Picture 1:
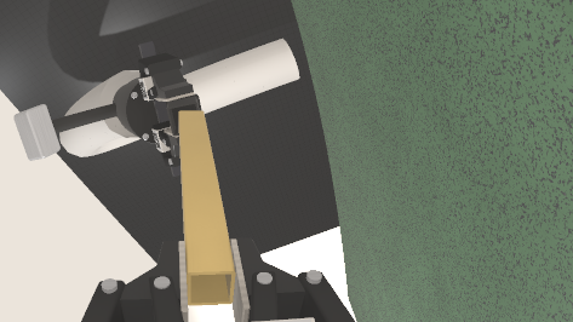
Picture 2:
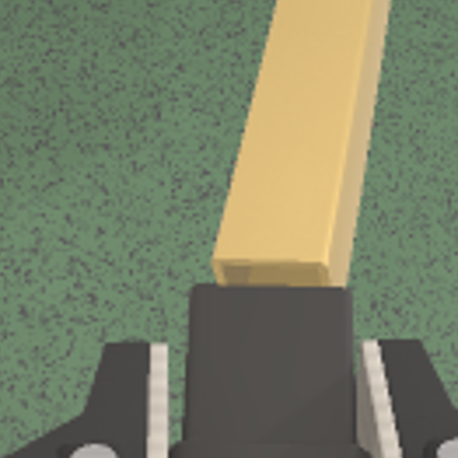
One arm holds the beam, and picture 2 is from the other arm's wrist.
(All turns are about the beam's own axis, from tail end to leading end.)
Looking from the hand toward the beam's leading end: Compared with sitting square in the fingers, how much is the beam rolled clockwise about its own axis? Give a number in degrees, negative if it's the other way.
1

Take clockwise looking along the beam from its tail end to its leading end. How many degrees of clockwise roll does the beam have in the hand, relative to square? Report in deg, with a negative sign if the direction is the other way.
1
